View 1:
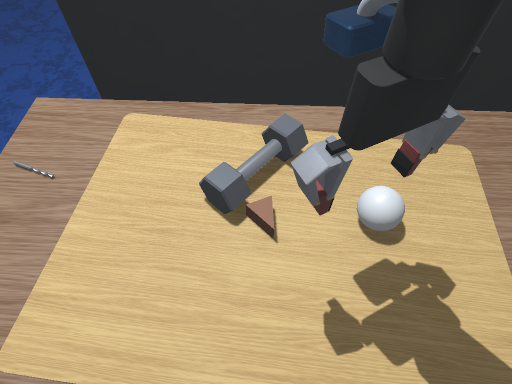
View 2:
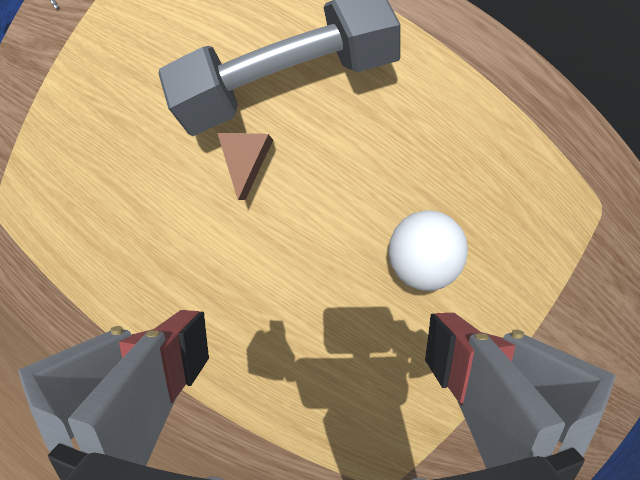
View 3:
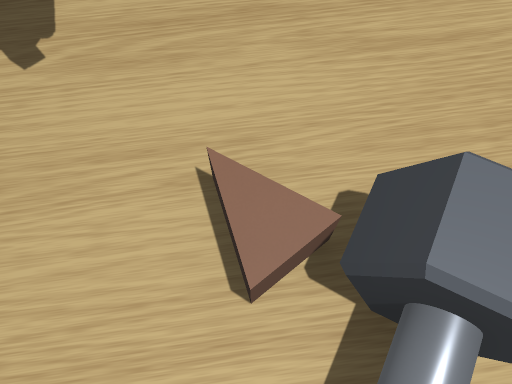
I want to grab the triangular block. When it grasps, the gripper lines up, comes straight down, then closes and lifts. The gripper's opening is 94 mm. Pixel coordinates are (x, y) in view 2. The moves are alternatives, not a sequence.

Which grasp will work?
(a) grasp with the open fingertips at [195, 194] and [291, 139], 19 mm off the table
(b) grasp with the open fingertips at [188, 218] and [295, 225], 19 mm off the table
(a)

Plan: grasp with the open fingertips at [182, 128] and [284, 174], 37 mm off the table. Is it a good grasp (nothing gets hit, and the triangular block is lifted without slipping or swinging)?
No

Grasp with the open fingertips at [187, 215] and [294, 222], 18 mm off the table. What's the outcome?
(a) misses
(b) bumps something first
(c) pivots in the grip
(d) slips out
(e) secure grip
a

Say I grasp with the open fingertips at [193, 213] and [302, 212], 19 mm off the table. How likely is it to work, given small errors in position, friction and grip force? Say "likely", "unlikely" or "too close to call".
too close to call
